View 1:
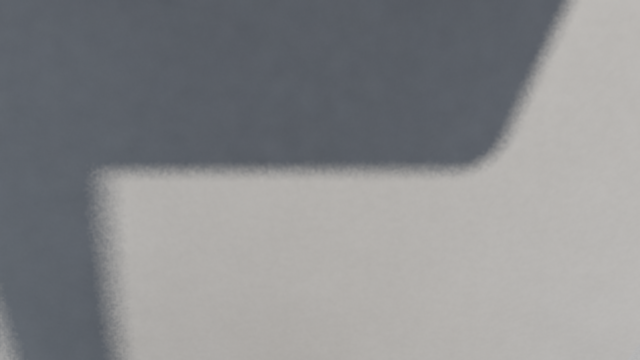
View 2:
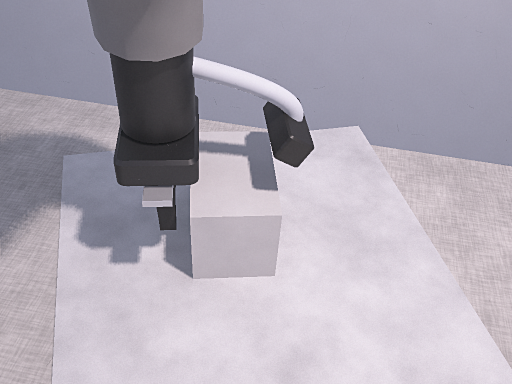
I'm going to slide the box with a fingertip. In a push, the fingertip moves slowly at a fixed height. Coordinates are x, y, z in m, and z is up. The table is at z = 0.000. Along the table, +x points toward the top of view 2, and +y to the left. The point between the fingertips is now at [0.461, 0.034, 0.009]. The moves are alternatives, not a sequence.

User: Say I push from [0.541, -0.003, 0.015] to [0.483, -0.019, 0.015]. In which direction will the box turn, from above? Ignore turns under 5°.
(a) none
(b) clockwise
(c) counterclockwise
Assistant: a

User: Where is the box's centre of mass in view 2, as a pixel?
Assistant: [232, 202]

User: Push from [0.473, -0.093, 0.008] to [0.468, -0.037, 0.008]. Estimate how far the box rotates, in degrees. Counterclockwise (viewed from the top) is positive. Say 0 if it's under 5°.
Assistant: 0

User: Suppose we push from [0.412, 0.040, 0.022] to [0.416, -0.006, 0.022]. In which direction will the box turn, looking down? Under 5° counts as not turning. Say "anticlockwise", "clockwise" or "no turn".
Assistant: anticlockwise

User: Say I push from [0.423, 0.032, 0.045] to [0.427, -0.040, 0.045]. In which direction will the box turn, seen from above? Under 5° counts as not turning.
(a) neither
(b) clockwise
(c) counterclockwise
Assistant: c

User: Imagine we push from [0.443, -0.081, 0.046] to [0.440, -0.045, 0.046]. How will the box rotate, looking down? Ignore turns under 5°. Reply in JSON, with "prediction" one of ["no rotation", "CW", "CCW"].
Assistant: {"prediction": "CW"}

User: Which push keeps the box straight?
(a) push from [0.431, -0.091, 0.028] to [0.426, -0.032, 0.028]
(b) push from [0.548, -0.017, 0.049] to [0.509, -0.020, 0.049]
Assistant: (b)

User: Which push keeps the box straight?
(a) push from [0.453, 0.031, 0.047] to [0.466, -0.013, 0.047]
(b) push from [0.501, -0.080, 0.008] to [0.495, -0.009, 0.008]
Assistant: (a)

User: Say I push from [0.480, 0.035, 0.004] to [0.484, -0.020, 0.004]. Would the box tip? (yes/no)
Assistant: no

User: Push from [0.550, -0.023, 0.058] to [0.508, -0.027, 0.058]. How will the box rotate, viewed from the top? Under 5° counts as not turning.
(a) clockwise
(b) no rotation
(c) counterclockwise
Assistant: b

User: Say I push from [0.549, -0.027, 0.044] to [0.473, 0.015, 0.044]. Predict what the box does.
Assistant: It slides, and turns counterclockwise by about 30° (seen from above).
